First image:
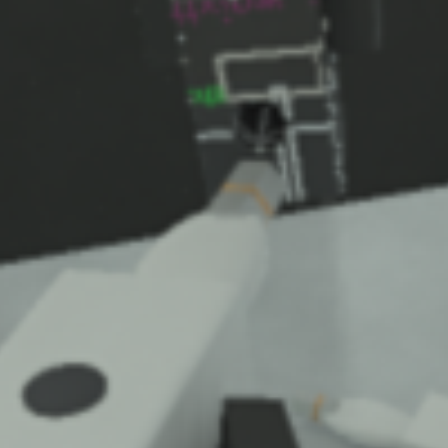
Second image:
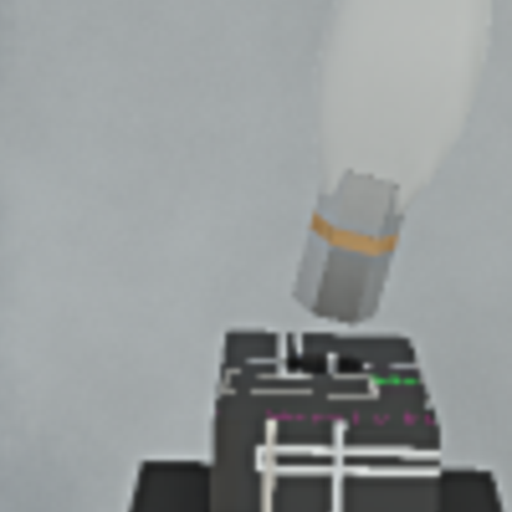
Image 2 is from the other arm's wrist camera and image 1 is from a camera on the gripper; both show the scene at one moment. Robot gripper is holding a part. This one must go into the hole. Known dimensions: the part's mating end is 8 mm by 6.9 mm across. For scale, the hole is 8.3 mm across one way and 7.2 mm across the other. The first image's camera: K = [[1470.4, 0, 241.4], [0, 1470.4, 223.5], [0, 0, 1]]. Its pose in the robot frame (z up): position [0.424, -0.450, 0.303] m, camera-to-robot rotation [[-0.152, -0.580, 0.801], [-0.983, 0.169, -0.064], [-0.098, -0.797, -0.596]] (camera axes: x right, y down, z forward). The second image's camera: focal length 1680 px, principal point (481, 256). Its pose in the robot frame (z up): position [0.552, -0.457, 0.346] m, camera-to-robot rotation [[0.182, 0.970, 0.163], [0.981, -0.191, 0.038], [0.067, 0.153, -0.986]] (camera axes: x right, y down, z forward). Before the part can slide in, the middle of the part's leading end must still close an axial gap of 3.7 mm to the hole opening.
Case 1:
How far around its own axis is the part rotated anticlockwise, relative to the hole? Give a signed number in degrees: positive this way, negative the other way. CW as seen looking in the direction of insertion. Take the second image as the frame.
-1
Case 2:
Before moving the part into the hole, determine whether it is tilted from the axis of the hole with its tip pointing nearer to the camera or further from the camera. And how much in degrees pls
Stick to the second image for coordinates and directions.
7 deg further
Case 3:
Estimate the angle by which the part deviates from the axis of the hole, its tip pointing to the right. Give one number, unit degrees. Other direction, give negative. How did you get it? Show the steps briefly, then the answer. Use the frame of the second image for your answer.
Tip at (333, 308)
20 mm back along its center line: (389, 102)
If it were straight, that would be at (344, 91)
The difference has a component of 45.6 px to the right
At about 11.16 px/mm, that's 45.6 / 11.16 = 4.1 mm
Its tail end leans asin(4.1 / 20) = 12° that way, so its tip points to the left
Final answer: -12
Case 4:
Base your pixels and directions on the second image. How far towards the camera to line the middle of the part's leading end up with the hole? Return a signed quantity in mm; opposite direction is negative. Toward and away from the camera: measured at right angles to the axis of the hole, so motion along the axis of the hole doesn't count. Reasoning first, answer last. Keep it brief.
The second image: tip at (333, 308), hole at (325, 363)
The first image: tip at (259, 184), hole at (260, 127)
Let g be the gap along the axis, d the offset away from the second image's camera, and s the offset to the right in the second image
s ≈ 0.5 mm
In the second image it looks 5.1 mm out along the axis: 0.97 g + 0.24 d = 5.1
In the first image it looks 7.4 mm out along the axis: 0.54 g + 0.82 d + 0.2 s = 7.4
Solving: g = 3.6 mm, d = 6.5 mm
Final answer: 6.5
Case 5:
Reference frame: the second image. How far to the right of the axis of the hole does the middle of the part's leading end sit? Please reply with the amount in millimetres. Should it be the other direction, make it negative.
0.5
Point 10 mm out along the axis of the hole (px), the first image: (253, 169)
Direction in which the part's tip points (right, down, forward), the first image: [0.31, -0.48, 0.82]
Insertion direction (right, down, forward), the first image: [0.10, -0.58, 0.81]
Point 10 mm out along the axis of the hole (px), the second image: (330, 252)
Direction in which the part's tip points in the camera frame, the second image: [-0.28, 0.92, 0.26]
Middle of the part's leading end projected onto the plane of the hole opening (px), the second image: (331, 346)
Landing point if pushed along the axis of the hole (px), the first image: (261, 168)
